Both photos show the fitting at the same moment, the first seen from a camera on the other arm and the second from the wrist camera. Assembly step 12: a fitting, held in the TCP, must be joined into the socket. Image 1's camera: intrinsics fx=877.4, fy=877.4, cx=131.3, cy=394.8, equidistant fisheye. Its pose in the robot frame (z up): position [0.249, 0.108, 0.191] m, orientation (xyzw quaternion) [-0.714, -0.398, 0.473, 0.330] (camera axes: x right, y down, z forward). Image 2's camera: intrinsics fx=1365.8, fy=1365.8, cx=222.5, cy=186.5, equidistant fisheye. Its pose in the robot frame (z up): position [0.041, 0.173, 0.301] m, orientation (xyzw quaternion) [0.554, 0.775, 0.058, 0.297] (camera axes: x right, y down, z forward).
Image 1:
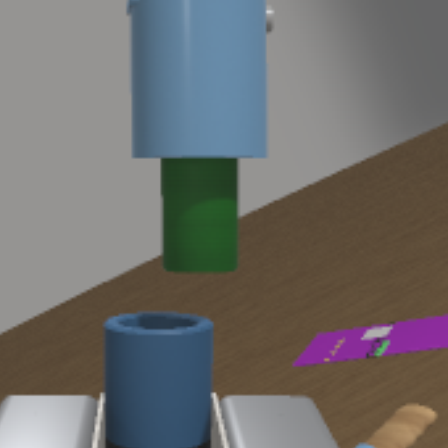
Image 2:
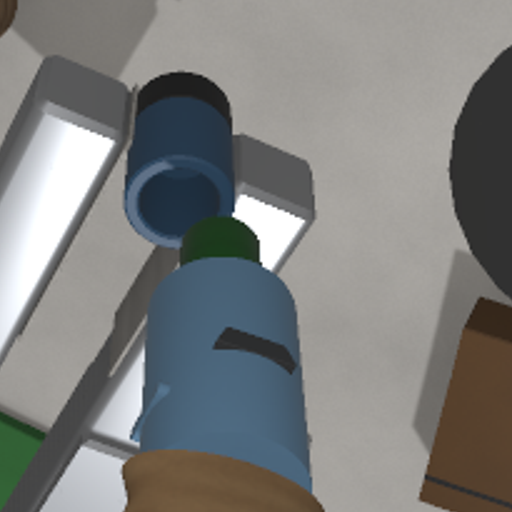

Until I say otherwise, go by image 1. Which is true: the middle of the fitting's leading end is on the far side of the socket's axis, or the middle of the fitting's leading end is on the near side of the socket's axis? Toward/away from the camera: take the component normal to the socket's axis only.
far side
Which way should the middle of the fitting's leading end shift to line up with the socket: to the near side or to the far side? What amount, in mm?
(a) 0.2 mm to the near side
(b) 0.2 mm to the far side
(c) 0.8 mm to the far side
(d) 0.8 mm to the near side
d
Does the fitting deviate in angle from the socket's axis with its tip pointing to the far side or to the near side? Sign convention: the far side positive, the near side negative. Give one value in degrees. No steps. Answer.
-0.5
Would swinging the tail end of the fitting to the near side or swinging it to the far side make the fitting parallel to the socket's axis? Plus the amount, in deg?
near side, 0.5°
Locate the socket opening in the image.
[158, 321]
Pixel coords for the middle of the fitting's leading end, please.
[200, 269]
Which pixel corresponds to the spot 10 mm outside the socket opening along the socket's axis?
[158, 246]
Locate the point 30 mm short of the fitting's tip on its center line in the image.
[198, 43]
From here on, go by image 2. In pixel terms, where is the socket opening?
[179, 204]
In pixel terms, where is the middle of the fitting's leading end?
[220, 247]
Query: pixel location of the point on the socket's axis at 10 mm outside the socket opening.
[178, 249]
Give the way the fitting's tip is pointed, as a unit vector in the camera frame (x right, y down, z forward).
[-0.01, -0.53, 0.85]
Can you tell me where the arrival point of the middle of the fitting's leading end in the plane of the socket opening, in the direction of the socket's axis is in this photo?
[219, 216]
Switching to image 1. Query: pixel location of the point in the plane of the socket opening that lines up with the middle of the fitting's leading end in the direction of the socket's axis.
[199, 320]
